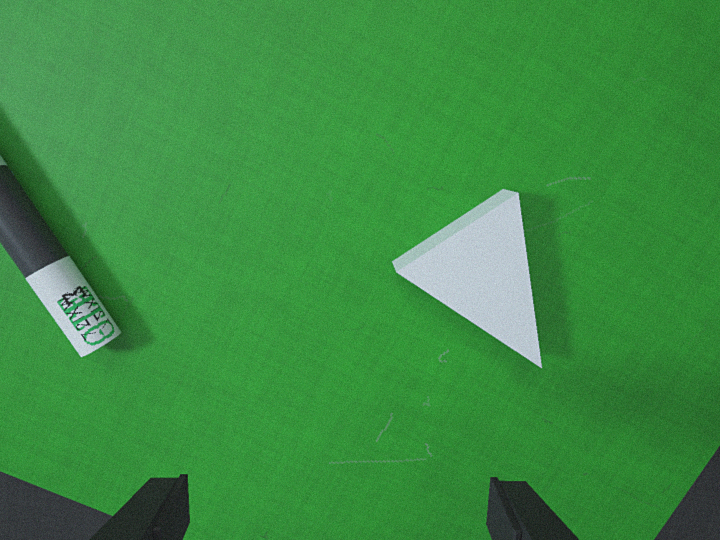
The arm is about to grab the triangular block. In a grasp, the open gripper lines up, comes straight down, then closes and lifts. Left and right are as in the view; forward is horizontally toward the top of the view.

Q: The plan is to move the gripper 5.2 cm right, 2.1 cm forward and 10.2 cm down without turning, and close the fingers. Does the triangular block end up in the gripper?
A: No.

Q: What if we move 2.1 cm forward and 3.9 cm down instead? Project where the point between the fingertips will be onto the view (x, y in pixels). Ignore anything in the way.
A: (341, 330)

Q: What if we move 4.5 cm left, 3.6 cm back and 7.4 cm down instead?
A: (212, 456)
